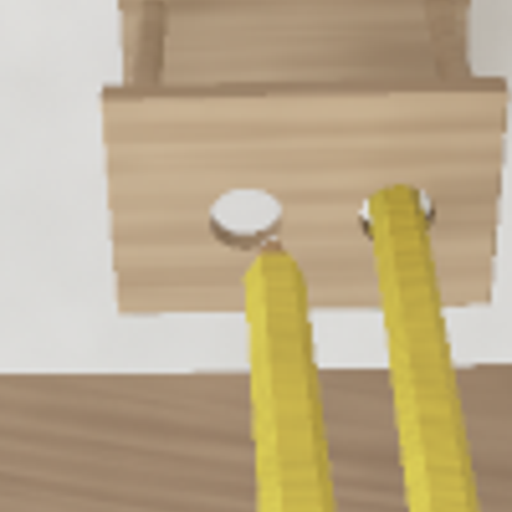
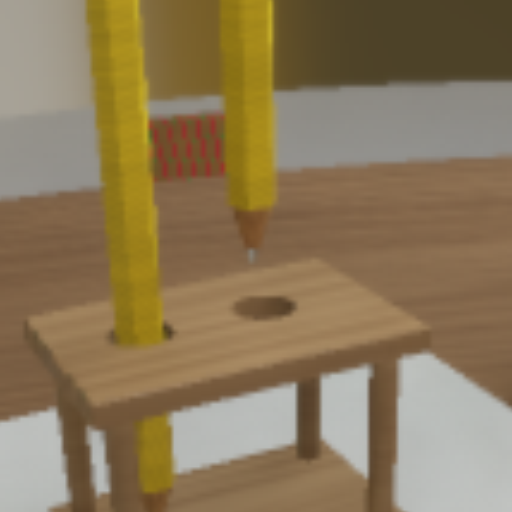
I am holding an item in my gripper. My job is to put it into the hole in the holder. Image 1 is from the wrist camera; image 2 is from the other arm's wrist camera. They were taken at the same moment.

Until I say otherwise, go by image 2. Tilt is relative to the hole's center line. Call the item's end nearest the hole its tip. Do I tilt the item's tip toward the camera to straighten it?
Yes.

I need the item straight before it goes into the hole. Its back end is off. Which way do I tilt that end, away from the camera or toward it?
Away from the camera.

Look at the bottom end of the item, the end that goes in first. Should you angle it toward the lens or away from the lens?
toward

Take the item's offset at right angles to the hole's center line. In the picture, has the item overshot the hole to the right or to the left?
It has overshot to the left.

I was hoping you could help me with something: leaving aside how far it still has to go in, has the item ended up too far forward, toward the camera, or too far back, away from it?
forward
